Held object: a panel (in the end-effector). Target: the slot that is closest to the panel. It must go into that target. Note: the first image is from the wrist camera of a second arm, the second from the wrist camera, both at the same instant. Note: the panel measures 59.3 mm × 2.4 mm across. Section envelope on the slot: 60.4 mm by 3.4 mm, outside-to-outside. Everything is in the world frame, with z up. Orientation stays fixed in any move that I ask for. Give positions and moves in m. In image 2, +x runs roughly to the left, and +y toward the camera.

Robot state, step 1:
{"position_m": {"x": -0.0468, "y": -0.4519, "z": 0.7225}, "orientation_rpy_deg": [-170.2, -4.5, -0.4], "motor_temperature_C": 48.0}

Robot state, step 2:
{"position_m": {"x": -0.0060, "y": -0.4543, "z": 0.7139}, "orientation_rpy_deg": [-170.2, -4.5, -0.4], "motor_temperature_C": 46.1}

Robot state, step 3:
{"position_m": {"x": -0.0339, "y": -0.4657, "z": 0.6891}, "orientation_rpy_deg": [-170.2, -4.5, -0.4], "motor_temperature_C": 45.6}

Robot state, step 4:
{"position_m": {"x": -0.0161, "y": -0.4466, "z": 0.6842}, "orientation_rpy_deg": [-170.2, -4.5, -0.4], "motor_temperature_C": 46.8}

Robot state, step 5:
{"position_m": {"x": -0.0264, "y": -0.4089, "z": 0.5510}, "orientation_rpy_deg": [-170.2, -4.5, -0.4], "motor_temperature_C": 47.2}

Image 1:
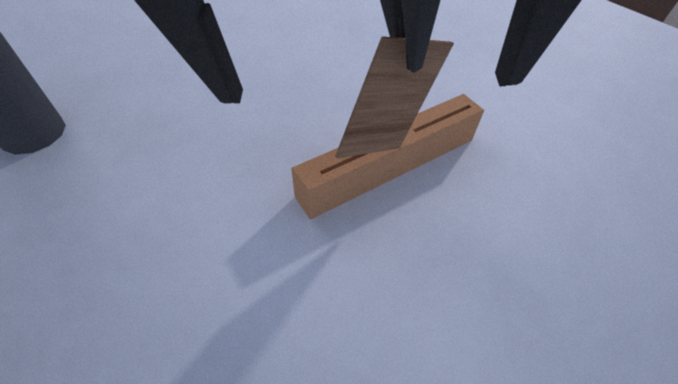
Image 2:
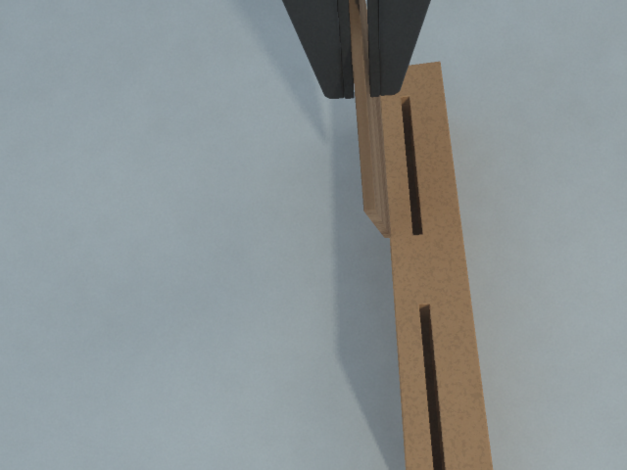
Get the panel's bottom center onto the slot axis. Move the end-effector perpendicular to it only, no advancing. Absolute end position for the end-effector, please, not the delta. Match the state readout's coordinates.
{"x": -0.0368, "y": -0.4127, "z": 0.5510}
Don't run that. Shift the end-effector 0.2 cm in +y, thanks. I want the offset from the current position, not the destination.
{"x": 0.0000, "y": 0.0020, "z": 0.0000}
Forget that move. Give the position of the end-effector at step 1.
{"x": -0.0468, "y": -0.4519, "z": 0.7225}
